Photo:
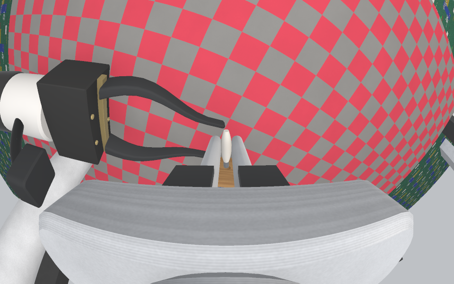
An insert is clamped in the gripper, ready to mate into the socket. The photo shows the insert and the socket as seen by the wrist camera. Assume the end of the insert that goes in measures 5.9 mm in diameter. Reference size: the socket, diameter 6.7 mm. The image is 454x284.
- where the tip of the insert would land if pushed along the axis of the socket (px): [226, 167]
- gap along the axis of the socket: 1.1 mm
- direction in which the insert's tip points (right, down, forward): [0.00, 0.79, 0.61]
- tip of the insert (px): [226, 166]
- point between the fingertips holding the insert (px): [226, 146]
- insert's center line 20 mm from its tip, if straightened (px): [228, 152]
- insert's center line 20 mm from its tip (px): [226, 152]

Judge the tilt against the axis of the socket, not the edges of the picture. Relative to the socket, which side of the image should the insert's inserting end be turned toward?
Left

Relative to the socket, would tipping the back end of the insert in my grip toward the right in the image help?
Yes
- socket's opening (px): [227, 167]
